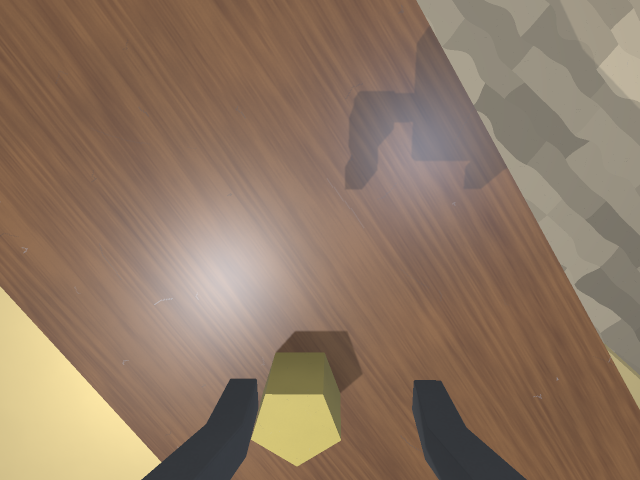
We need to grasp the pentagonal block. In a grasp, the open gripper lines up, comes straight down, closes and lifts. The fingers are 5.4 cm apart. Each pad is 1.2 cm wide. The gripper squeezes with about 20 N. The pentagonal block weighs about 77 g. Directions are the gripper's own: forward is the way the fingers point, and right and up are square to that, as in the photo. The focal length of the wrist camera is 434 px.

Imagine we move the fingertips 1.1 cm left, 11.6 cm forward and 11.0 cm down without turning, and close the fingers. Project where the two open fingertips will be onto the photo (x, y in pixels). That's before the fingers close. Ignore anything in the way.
[279, 425] and [358, 426]

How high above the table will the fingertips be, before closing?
1.2 cm

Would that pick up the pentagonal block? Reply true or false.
false

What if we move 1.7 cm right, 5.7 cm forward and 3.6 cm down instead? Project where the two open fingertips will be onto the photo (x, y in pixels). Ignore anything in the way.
[315, 385] and [424, 386]

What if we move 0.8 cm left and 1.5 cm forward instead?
[243, 368] and [384, 370]

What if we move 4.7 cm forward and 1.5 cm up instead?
[274, 297] and [396, 298]
